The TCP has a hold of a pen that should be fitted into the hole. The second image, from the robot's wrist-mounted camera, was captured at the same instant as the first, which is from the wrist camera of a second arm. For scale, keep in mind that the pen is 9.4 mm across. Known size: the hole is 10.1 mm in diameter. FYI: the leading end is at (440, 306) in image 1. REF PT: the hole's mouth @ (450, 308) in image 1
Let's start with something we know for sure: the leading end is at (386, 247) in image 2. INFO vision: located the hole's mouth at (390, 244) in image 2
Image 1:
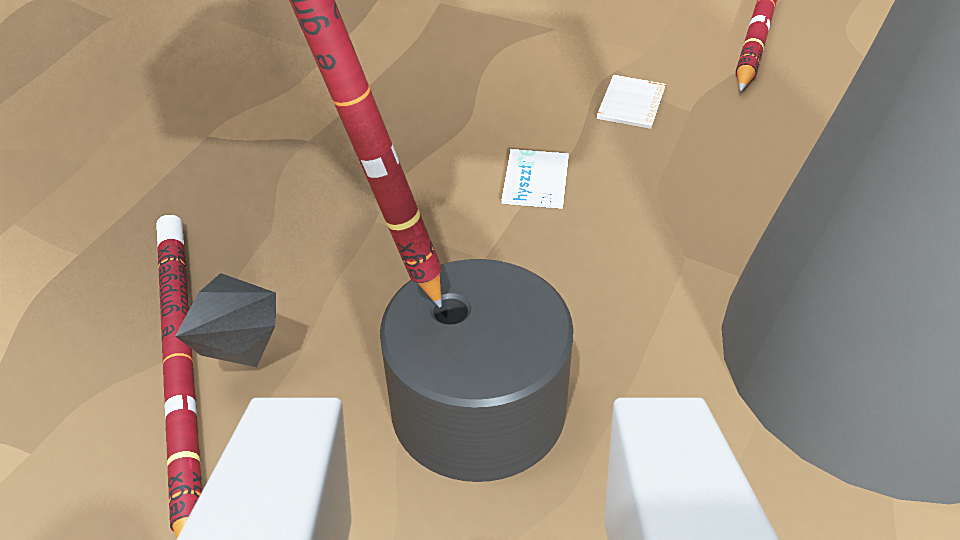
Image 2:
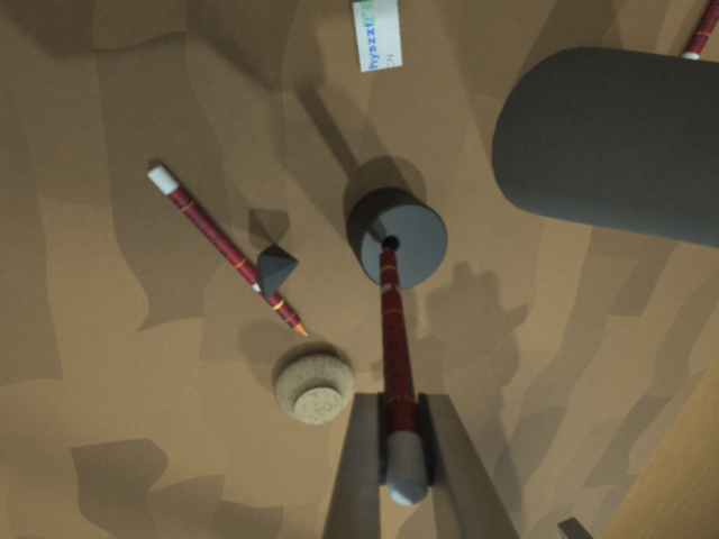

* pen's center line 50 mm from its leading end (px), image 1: (383, 172)
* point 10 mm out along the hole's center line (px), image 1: (449, 285)
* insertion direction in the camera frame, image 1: [0.02, 0.70, 0.72]
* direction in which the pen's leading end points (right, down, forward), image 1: [0.26, 0.72, 0.65]
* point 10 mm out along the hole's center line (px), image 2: (395, 250)
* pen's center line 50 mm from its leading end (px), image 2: (390, 290)
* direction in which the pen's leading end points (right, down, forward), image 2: [0.03, -0.44, 0.90]
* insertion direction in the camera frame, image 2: [-0.22, -0.42, 0.88]
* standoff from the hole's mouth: 2 mm
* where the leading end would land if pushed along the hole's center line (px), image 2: (385, 246)
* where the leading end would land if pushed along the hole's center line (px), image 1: (440, 309)

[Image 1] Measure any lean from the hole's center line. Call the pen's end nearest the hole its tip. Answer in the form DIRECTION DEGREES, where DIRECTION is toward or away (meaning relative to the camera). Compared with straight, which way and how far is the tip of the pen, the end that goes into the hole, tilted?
toward 5

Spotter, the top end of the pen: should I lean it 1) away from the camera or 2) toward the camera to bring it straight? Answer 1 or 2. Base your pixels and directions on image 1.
2

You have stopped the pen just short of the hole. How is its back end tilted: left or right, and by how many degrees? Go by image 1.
Left, 14°

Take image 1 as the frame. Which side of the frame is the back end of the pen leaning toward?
Left
